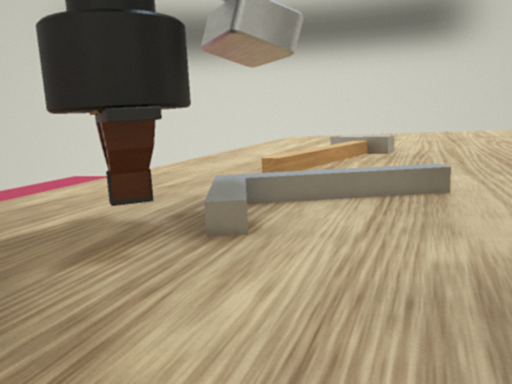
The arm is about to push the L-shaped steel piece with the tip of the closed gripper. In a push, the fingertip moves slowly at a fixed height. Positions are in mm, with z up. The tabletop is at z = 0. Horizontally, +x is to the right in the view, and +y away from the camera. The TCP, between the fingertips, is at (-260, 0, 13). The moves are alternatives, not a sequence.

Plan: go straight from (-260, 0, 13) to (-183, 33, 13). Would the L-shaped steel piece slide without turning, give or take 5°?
Yes

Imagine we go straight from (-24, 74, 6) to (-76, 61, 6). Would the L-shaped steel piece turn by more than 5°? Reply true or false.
false

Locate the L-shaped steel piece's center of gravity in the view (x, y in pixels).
(300, 189)
